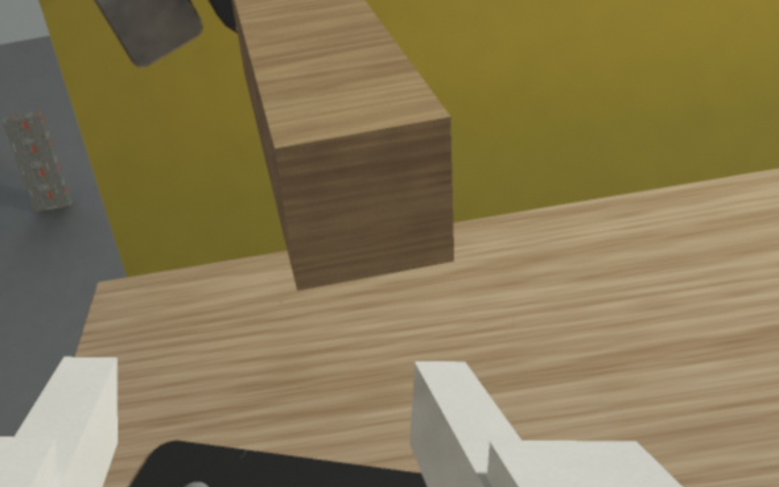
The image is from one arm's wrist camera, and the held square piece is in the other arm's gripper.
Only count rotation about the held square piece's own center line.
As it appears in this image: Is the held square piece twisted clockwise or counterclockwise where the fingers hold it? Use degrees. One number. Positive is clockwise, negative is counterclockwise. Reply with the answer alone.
19
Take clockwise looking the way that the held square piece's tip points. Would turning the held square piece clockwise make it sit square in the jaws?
Yes
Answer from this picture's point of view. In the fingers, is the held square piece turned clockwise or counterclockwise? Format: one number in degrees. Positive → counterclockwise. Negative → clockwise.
-19
